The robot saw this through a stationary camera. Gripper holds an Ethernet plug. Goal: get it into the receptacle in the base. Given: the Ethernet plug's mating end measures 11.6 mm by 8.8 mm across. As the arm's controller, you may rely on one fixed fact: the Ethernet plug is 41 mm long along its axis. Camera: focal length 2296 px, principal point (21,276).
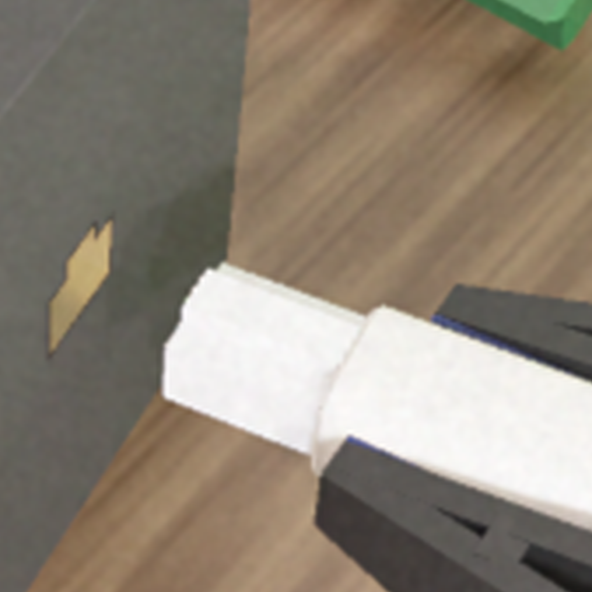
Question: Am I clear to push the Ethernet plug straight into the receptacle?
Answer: Yes. It's lined up and straight, so slide it straight in.
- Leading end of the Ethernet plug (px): (190,328)
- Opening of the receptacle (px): (80,286)
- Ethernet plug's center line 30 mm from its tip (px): (504,450)
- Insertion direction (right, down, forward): [-0.88, -0.34, 0.33]
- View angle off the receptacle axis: 72°
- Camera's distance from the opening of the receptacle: 21.2 cm
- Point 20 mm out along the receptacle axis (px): (279,362)
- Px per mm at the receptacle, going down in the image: 10.8
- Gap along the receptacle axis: 11 mm
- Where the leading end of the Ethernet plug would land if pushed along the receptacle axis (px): (80,286)
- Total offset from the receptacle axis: 0 mm
